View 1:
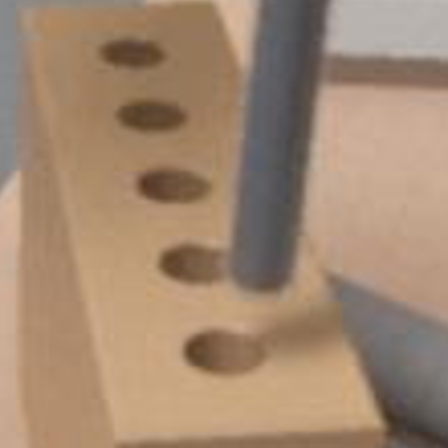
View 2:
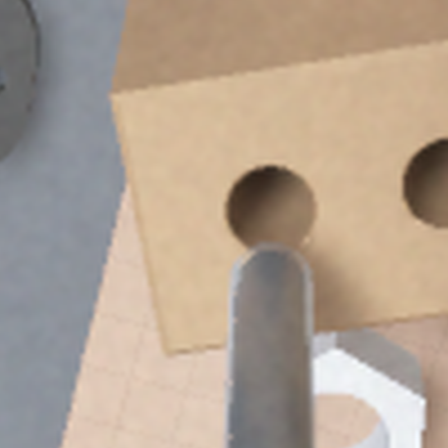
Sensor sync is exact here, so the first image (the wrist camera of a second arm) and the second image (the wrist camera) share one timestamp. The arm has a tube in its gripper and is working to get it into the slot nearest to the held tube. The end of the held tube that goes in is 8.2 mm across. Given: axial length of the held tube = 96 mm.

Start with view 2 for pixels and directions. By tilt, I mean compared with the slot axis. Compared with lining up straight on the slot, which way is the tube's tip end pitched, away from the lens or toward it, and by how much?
Toward the lens, 3°
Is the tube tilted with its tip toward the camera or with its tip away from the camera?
It's tilted 3° with its tip toward the camera.
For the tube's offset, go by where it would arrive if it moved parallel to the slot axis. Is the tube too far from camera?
Yes
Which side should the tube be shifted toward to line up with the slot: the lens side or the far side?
the lens side
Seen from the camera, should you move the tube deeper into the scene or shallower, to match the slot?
Shallower
